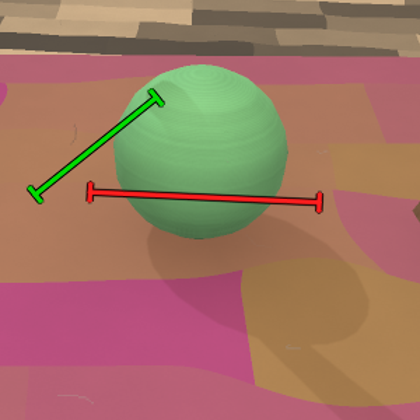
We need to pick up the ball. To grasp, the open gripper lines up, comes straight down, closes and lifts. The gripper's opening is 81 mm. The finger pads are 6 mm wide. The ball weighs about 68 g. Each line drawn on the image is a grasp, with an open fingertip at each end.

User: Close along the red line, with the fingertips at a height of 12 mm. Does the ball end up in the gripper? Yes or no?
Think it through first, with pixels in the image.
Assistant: Open fingertips: (90, 192) and (319, 202)
Way in: clear.
The fingers overlap it by 48 mm from their tips.
Width at the pads: 60 mm
Once gripped, the pads press on it head-on.
Weight: about 68 g
Center of mass: (200, 152), 1 mm horizontally from the middle of where it's gripped
The pads can hold that.
Answer: Yes
